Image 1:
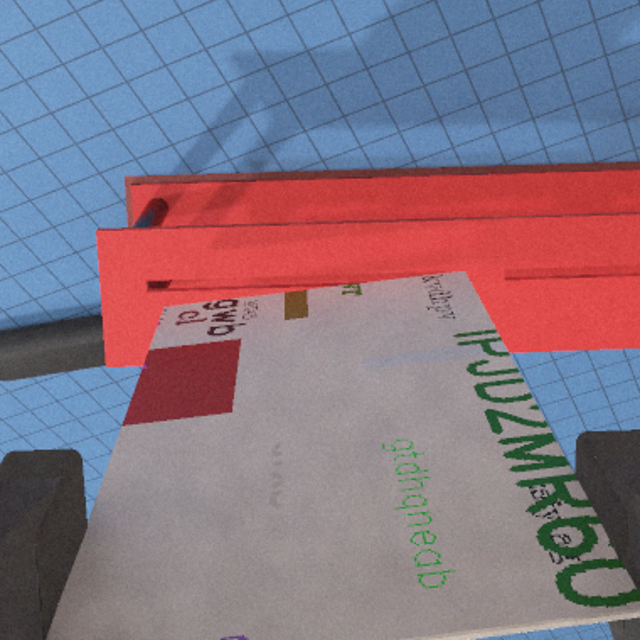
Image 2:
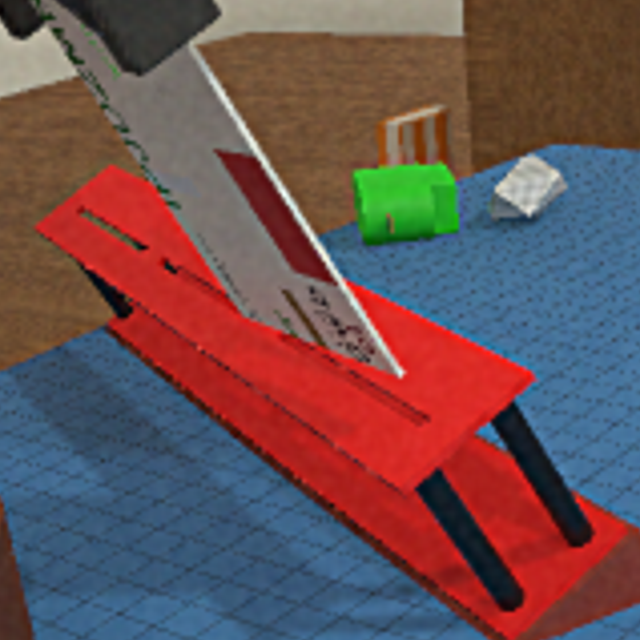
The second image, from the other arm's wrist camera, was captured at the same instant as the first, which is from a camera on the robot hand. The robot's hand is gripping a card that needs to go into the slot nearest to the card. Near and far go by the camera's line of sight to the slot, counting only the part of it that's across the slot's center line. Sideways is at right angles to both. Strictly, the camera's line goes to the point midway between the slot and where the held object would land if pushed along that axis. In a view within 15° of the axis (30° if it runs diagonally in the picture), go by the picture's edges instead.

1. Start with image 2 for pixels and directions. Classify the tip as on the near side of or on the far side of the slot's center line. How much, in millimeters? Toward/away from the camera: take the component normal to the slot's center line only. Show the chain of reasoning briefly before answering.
Image 2: tip at [316, 343], slot at [345, 373]
Image 1: tip at [315, 290], slot at [296, 281]
Let g be the gap along the axis, d the offset away from image 2's camera, and s the offset to the right in image 2
s ≈ -1.1 mm
In image 2 it looks 6.9 mm out along the axis: 0.88 g + 0.48 d = 6.9
In image 1 it looks 3.4 mm across the axis (right is positive): 0.99 d - 0.16 s = 3.4
Solving: g = 6.1 mm, d = 3.3 mm
=> Far side, 3.3 mm
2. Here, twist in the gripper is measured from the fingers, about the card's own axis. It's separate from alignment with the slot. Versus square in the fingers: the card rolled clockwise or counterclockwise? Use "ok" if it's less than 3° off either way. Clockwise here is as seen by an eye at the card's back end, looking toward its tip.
Counterclockwise
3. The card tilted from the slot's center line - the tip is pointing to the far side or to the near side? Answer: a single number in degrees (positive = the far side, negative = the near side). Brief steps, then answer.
If it were straight, the card would be seen about 63° from end-on
It's seen about 64° from end-on
Its back end leans 64 - 63 = 1° to the far side, so its tip points to the near side
=> -1
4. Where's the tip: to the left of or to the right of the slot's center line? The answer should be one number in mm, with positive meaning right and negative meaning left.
-1.1
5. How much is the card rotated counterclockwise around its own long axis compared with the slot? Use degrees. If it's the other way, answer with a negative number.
5
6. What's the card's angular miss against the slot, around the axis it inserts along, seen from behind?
5 degrees counterclockwise
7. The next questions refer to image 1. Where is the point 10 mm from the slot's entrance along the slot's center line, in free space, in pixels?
[296, 301]
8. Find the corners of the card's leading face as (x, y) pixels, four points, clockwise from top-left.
[171, 305], [456, 271], [457, 276], [172, 310]
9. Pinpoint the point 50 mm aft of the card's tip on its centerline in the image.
[325, 436]
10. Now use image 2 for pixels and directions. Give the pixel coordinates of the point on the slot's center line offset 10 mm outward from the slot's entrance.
[315, 329]
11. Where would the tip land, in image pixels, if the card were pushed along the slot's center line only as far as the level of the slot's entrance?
[335, 369]
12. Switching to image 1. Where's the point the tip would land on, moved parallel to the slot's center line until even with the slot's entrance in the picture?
[314, 278]
